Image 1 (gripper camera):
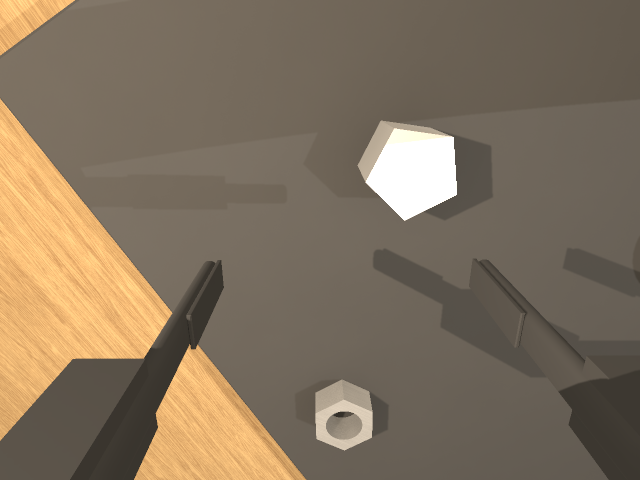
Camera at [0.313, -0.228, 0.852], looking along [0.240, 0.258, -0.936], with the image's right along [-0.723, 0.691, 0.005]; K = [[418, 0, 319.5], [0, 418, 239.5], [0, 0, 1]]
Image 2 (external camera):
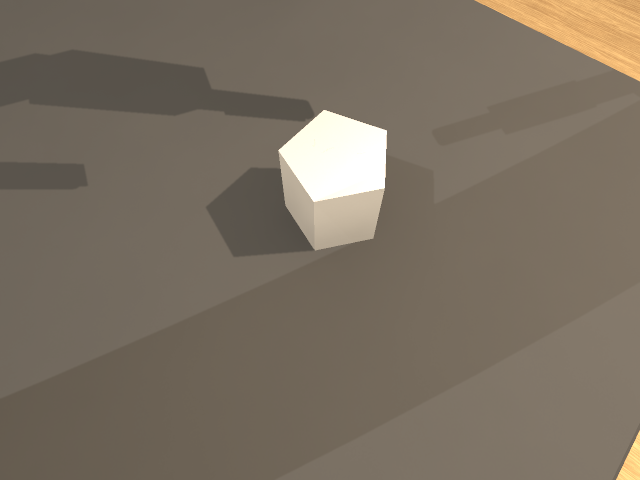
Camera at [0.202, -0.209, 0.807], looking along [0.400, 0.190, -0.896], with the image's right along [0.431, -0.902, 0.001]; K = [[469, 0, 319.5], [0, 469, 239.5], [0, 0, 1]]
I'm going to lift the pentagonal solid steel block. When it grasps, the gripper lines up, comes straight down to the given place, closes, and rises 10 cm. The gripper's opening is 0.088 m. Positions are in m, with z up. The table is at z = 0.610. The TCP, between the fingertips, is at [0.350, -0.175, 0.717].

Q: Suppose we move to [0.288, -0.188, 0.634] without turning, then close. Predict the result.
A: The fingers miss it, and close on air.
